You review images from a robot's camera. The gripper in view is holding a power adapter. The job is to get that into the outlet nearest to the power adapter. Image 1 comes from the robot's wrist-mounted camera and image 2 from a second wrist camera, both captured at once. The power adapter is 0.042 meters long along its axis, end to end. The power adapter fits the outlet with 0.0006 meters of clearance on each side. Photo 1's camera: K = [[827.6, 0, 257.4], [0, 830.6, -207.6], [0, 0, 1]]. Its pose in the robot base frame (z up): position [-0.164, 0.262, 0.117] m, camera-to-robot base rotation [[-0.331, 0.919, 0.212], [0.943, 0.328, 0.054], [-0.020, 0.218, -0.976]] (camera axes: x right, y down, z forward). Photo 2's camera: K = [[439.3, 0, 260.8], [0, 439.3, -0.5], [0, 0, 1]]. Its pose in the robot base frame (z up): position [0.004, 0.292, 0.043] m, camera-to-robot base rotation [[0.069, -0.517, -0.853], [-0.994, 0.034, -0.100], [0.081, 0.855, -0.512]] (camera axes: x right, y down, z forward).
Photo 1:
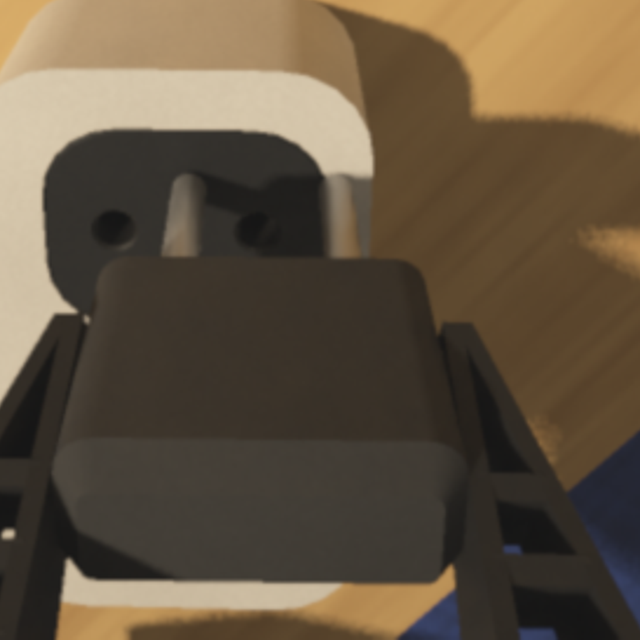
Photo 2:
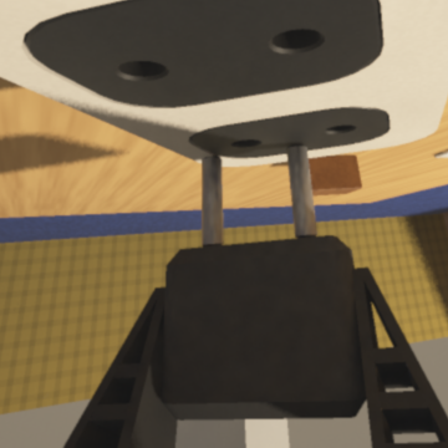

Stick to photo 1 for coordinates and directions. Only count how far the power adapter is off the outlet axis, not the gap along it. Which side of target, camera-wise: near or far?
Near.

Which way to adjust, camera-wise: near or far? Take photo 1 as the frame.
Far.

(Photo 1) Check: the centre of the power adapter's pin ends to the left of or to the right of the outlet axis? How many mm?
right, 10 mm

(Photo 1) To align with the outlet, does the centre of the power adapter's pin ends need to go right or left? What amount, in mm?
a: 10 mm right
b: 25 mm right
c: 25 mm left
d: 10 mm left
d

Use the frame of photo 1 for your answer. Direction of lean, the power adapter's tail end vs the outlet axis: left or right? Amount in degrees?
right, 1°

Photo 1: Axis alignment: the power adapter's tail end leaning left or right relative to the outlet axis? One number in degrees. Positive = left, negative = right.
-1

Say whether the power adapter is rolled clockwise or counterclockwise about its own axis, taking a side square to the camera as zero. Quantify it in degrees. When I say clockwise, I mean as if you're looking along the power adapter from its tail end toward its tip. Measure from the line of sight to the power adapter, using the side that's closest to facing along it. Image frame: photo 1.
0°
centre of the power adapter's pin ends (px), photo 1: (262, 186)
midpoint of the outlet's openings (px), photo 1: (186, 231)
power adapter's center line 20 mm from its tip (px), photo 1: (261, 315)
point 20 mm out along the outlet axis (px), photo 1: (166, 366)
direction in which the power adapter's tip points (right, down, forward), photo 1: [0.01, -0.23, 0.97]
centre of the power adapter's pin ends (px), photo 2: (253, 152)
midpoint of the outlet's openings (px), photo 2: (292, 136)
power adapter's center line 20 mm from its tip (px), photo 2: (259, 259)
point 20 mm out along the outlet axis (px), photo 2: (305, 253)
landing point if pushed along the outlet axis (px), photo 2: (253, 150)
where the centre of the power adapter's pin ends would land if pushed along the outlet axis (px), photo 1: (262, 185)

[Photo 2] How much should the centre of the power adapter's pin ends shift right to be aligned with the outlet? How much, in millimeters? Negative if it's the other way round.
8
